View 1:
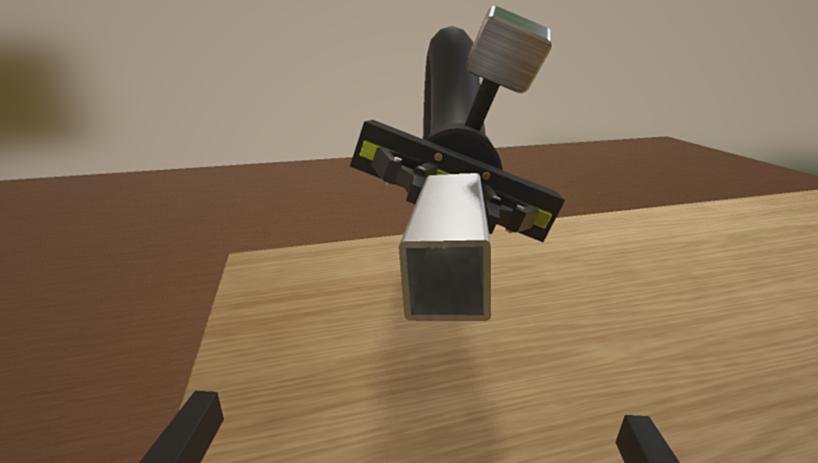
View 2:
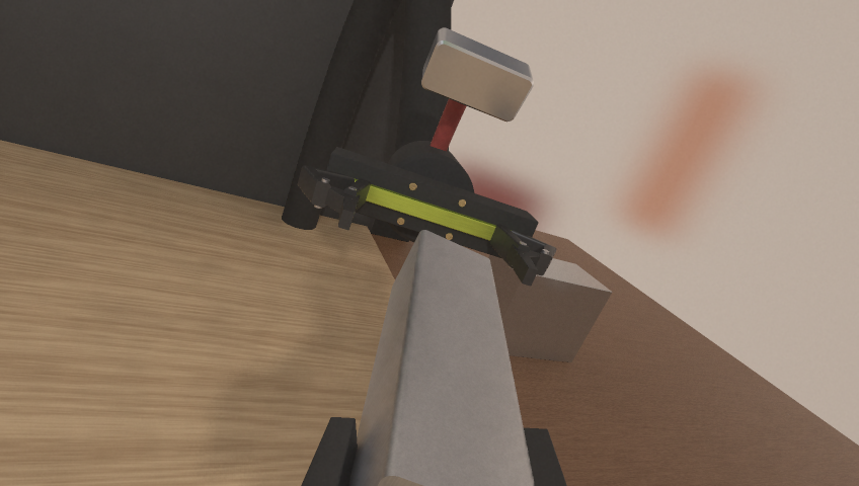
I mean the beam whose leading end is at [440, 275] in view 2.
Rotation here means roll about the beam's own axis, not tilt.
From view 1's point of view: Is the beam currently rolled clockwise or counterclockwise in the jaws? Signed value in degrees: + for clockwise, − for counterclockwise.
-24.2
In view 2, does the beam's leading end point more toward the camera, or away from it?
away
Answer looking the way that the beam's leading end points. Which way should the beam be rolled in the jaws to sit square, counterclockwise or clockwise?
counterclockwise
